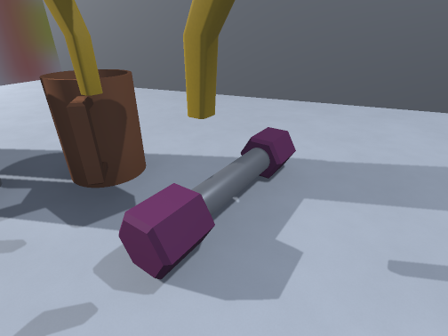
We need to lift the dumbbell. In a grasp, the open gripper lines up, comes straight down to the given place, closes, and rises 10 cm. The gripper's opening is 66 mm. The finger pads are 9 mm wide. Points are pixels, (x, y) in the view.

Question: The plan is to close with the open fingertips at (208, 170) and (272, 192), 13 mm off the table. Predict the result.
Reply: It's held firmly, and lifts cleanly.
